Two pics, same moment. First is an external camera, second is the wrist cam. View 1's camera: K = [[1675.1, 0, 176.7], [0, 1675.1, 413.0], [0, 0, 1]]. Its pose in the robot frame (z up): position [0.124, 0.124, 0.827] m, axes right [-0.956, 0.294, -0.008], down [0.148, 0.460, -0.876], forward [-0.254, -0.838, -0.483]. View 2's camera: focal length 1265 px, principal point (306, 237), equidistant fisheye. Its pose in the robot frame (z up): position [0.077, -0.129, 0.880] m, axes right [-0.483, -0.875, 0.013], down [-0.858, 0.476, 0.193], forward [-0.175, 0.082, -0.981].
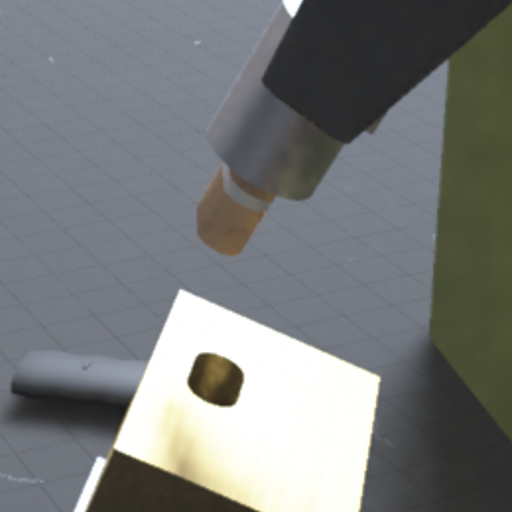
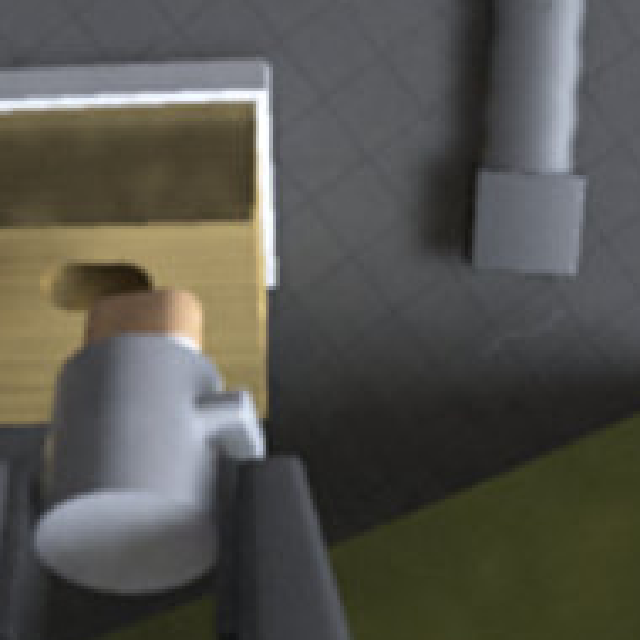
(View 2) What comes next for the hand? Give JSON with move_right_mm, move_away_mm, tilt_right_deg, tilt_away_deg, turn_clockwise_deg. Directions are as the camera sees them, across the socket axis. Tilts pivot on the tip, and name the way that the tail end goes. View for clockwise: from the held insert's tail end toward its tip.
{"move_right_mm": -6.4, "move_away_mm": 10.6, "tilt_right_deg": -3, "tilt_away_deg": -7, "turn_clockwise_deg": 11}
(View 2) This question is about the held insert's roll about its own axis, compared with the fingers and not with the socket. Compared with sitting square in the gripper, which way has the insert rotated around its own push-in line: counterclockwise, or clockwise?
It has rotated counterclockwise, by 10 degrees.
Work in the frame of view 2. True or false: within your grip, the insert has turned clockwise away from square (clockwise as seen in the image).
False
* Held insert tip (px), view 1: (217, 230)
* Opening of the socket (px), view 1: (216, 379)
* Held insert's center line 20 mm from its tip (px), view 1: (285, 119)
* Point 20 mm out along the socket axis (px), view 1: (268, 268)
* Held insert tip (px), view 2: (143, 313)
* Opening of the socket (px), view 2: (98, 287)
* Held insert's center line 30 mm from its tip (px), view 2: (129, 507)
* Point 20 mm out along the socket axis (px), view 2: (80, 379)
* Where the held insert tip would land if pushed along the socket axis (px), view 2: (154, 232)
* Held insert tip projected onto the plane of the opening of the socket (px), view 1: (173, 330)
